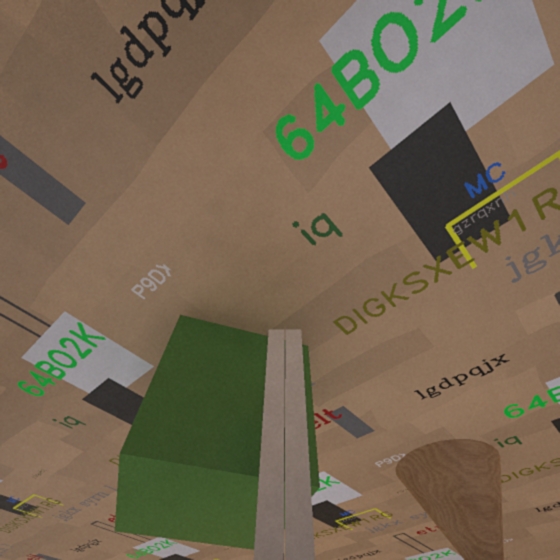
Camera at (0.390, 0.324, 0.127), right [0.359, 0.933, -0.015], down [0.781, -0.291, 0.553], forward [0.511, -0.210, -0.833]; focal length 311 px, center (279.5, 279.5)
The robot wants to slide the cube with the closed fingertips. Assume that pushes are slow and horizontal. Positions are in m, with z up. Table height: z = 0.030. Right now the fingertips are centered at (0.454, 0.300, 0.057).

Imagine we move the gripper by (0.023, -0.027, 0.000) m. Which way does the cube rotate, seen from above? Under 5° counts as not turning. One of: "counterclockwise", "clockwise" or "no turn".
no turn
